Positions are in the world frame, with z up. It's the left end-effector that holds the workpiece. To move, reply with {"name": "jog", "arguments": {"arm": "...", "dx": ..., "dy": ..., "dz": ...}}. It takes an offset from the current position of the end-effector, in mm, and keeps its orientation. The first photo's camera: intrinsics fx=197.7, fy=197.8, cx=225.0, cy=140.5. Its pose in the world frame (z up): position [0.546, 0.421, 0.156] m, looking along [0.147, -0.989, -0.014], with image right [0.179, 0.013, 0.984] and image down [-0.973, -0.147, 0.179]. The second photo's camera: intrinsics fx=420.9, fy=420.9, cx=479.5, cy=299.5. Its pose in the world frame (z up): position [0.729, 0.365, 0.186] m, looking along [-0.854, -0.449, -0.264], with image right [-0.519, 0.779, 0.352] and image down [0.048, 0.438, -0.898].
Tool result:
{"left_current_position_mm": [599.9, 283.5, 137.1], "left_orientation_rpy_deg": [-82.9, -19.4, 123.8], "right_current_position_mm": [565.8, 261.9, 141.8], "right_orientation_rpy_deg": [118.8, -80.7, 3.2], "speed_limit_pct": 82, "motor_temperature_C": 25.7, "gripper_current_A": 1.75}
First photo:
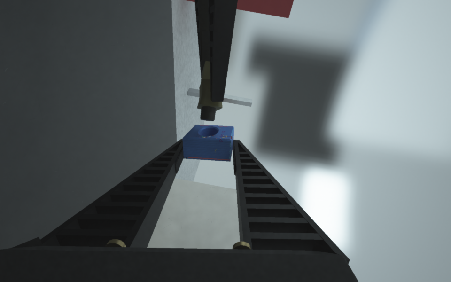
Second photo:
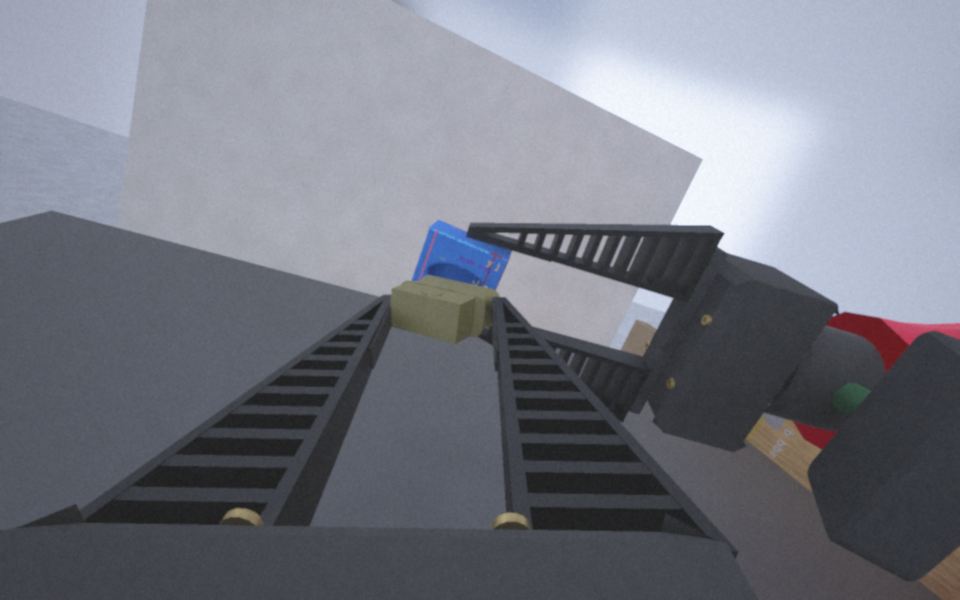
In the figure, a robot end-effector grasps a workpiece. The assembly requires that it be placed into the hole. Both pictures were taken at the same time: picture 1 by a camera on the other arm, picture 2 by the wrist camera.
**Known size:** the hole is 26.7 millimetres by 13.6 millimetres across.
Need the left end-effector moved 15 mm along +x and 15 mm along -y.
{"name": "jog", "arguments": {"arm": "left", "dx": 15.0, "dy": -15.0, "dz": 0.0}}
